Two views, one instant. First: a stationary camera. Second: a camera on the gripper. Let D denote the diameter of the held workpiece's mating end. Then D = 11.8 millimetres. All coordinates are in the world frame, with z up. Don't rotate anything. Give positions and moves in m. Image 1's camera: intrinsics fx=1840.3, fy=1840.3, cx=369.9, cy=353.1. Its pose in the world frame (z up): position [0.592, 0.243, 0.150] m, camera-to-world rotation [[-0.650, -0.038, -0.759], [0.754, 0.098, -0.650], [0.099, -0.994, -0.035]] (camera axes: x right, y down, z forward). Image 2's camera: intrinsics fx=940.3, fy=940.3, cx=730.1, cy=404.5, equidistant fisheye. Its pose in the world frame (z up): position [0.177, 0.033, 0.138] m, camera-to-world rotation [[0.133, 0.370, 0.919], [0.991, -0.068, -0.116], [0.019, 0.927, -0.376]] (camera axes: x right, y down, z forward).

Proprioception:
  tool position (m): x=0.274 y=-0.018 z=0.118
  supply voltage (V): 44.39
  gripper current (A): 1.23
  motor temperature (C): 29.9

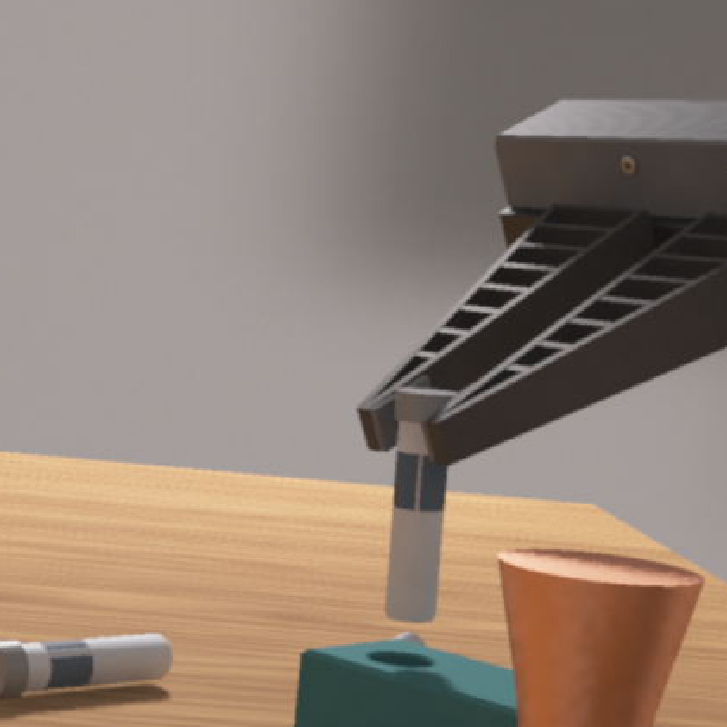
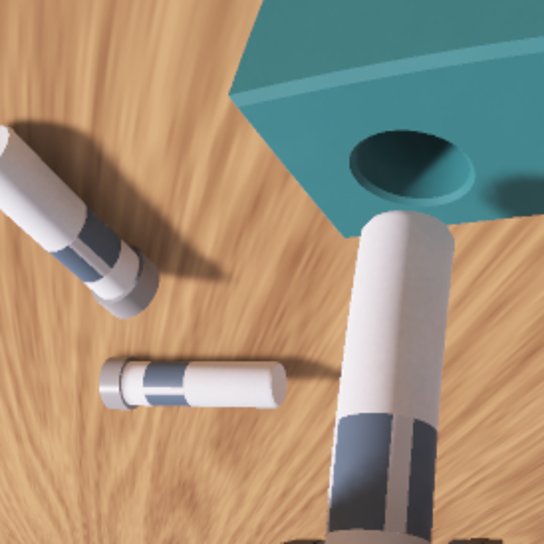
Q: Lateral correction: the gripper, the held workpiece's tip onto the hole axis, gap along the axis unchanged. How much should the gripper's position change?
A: x=0.000 y=-0.001 z=0.000
